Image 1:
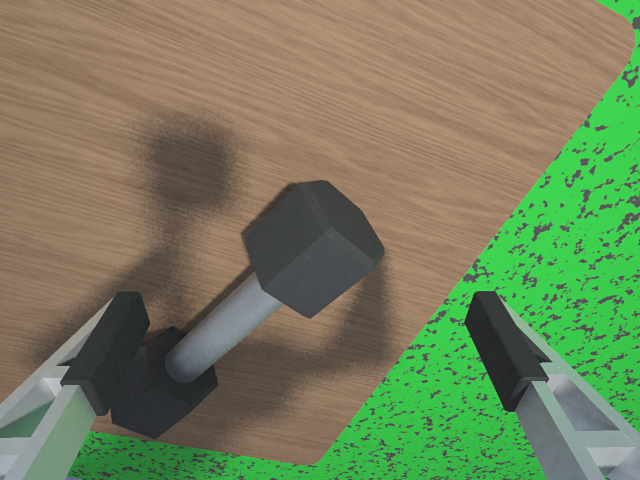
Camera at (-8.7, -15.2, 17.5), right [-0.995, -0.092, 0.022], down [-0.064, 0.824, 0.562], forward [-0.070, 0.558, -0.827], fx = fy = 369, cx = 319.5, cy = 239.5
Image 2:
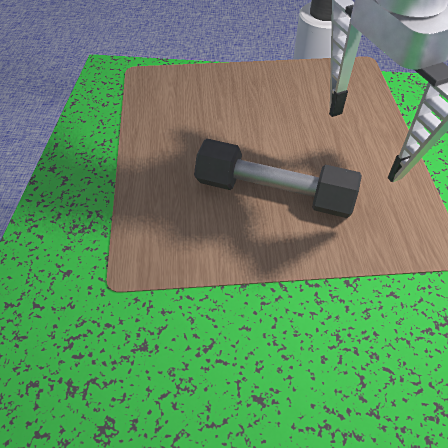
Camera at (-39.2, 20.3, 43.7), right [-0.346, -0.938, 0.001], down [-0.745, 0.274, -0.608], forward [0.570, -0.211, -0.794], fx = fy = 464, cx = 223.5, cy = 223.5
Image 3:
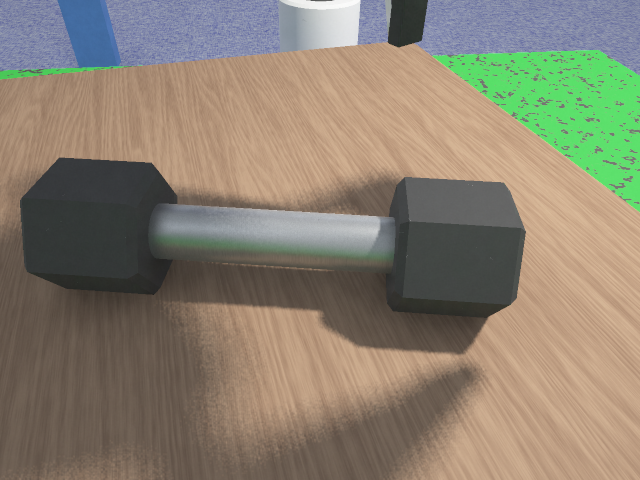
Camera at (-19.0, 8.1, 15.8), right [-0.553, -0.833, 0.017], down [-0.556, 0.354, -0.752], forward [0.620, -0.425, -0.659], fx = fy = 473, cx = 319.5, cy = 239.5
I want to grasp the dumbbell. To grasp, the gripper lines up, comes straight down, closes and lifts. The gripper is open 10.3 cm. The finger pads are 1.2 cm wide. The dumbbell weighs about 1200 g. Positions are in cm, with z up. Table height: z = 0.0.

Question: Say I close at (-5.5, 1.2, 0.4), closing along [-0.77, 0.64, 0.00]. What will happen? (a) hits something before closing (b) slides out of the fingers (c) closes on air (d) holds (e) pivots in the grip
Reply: d
